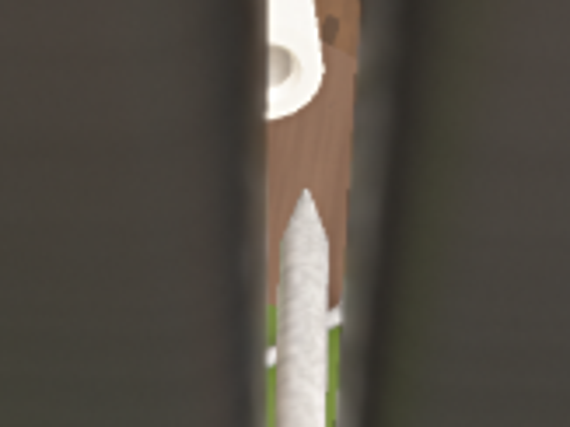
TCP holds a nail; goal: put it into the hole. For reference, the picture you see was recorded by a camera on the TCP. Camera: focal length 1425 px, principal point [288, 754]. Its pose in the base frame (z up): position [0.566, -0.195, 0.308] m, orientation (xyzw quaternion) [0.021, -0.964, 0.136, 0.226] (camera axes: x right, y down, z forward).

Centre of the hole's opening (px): [268, 73]
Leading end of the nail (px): [305, 191]
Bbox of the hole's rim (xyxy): [242, 51, 293, 95]
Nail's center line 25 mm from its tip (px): [300, 393]
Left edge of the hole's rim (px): [242, 77]
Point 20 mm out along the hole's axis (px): [287, 228]
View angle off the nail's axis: 44°
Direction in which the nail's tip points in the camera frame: [0.02, -0.91, 0.42]
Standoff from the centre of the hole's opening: 8 mm
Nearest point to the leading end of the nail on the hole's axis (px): [276, 136]
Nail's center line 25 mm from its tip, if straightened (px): [333, 393]
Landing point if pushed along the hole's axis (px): [297, 130]
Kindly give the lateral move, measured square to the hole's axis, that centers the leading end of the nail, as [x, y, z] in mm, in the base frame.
[5.7, -0.9, 5.0]
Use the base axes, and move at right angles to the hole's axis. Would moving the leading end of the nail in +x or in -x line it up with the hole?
+x
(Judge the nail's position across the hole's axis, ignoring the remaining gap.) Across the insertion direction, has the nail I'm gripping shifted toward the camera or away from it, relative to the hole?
It has shifted away from the camera.
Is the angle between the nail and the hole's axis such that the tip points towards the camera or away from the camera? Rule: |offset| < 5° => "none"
none
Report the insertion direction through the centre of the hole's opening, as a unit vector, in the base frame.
[0.00, -0.99, -0.17]
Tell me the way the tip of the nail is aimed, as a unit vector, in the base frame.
[-0.11, -0.99, -0.12]
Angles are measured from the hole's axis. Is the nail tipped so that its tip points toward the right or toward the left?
Its tip points toward the right.
